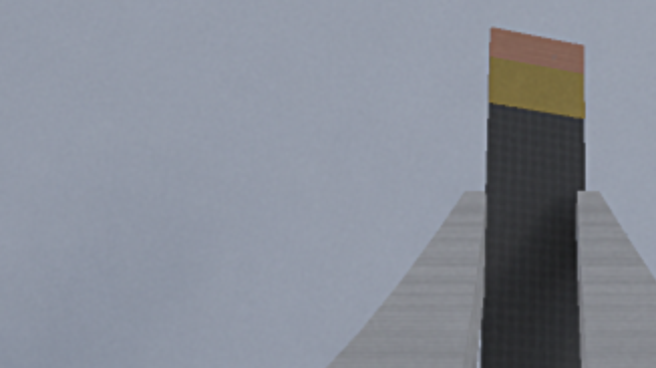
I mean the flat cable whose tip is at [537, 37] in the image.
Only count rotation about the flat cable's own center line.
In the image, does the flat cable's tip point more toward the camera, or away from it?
Away
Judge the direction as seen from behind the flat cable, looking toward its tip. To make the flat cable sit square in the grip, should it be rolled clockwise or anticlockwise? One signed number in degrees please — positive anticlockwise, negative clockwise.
+26
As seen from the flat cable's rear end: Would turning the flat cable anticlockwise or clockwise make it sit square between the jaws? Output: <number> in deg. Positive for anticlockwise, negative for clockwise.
+26
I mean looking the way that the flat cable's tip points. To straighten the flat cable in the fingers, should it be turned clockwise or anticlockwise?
Anticlockwise
